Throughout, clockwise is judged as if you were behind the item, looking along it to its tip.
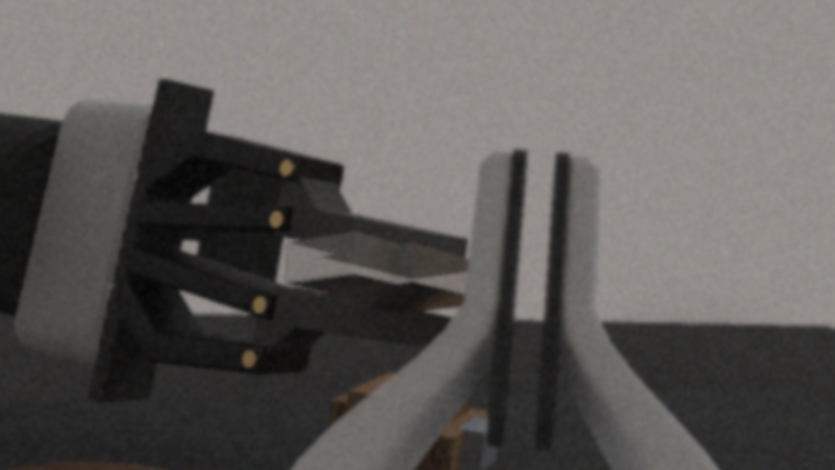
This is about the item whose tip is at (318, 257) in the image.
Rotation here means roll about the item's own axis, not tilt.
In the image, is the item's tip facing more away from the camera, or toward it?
Toward

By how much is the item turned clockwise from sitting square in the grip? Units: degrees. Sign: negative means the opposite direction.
14.8

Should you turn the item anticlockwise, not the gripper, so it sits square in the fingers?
Yes
